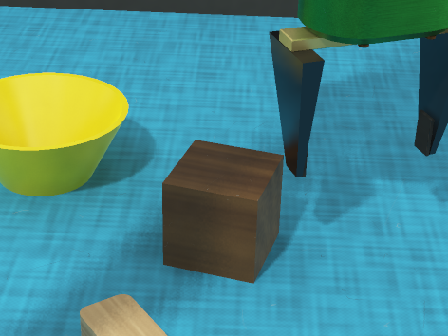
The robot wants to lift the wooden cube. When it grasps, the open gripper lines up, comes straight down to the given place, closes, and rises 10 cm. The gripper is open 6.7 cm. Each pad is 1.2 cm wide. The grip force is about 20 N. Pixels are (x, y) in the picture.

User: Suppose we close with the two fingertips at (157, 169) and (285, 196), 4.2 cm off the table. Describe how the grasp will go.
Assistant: It's held firmly, and lifts cleanly.
